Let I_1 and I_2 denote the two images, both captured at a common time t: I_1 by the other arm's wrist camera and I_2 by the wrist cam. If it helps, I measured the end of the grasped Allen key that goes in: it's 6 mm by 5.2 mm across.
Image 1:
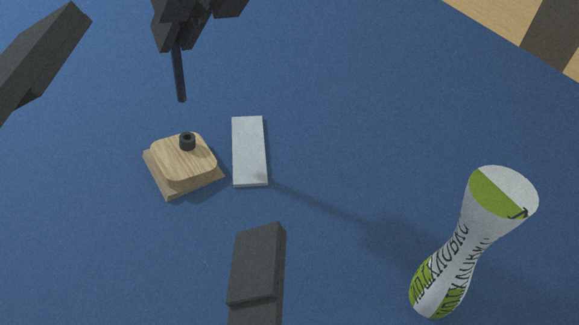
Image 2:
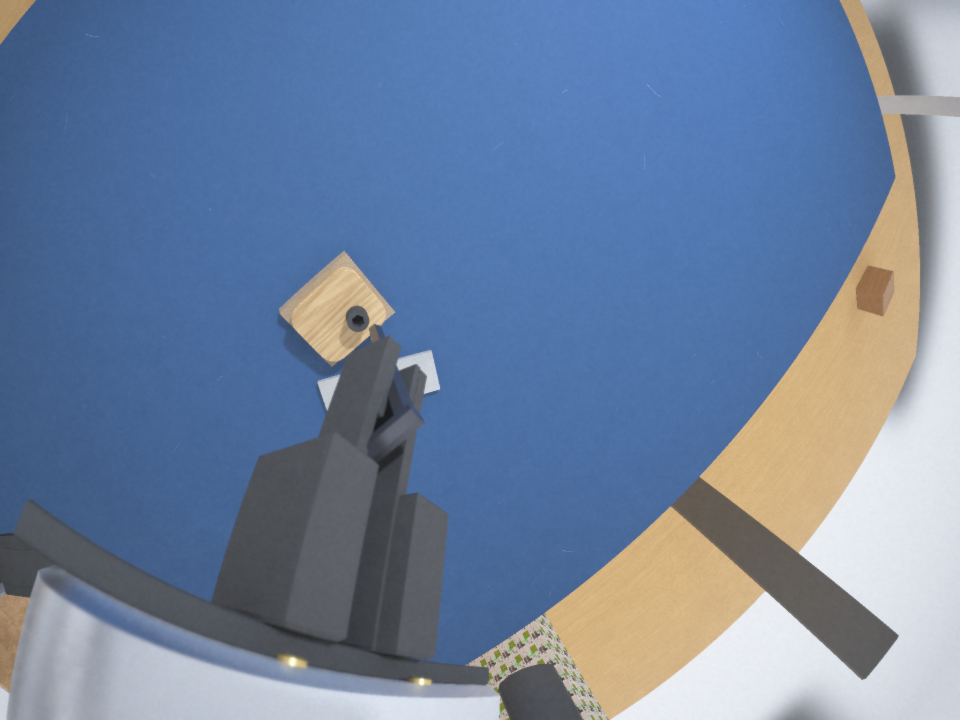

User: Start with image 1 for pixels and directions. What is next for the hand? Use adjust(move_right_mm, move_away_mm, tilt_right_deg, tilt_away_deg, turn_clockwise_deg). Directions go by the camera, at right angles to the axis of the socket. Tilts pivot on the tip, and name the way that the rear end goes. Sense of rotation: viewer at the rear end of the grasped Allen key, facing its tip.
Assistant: adjust(2.6, -5.6, 4, 2, 0)
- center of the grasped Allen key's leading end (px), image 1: (182, 100)
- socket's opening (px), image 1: (187, 137)
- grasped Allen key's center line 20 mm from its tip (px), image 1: (178, 75)
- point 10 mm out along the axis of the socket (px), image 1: (187, 126)
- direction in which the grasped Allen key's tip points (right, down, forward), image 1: [-0.07, 0.67, 0.74]
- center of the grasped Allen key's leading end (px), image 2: (375, 330)
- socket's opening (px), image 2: (358, 321)
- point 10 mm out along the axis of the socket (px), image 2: (360, 327)
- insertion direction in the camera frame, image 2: [-0.37, -0.41, 0.83]
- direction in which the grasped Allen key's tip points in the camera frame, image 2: [-0.33, -0.35, 0.88]
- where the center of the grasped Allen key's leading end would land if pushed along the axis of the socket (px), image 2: (367, 312)
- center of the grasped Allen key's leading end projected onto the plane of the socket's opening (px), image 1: (183, 131)

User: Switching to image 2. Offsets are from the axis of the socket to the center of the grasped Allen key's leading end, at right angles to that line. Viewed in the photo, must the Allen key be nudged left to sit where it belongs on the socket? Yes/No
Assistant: Yes

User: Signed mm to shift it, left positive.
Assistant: 6 mm

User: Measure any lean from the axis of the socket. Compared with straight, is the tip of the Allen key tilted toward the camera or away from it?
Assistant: The tip is tilted 4° away from the camera.

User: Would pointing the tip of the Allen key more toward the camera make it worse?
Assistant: No

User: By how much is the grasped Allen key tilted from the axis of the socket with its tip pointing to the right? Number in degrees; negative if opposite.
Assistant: 2
